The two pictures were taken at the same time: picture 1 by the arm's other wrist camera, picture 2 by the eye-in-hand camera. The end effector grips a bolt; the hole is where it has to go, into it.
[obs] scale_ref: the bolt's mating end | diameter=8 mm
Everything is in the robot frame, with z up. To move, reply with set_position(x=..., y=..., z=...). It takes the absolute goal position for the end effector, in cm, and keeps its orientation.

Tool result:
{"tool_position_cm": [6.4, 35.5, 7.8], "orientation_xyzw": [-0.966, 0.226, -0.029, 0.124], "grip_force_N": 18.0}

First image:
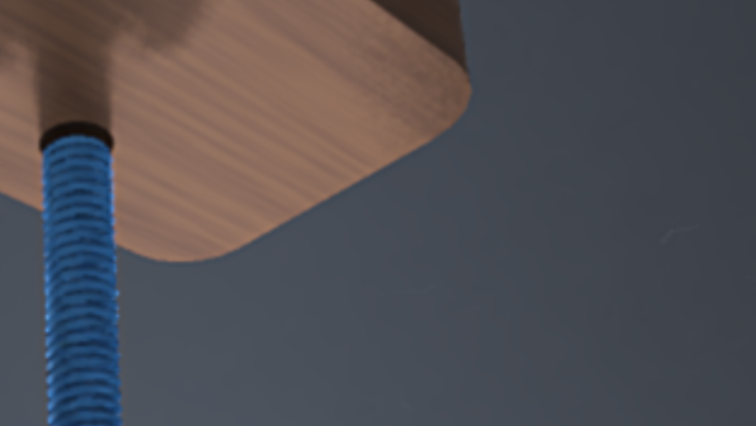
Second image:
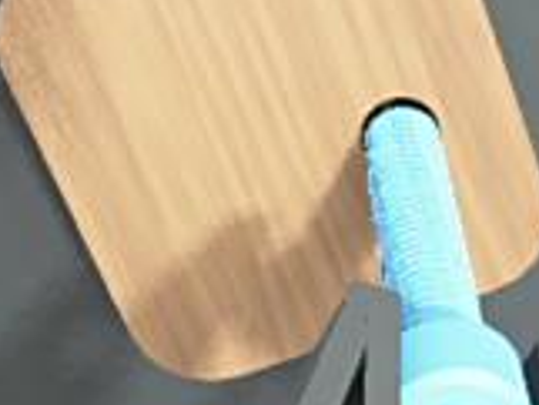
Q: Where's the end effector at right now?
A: [6.4, 35.5, 7.8]
